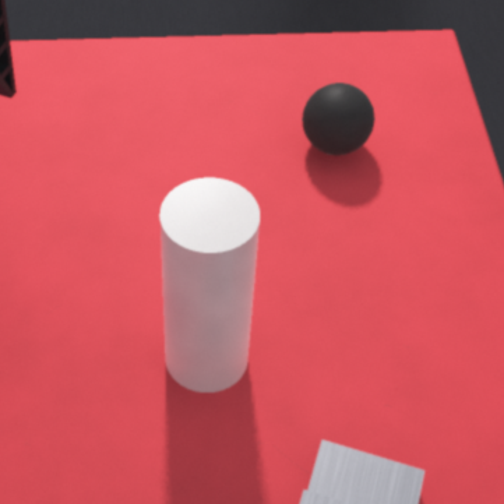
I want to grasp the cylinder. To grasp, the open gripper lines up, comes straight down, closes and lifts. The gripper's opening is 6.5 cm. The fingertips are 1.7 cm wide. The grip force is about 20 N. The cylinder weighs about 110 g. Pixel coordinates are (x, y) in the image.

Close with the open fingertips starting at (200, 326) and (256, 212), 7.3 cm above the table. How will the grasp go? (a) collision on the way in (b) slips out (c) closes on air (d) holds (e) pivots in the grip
d
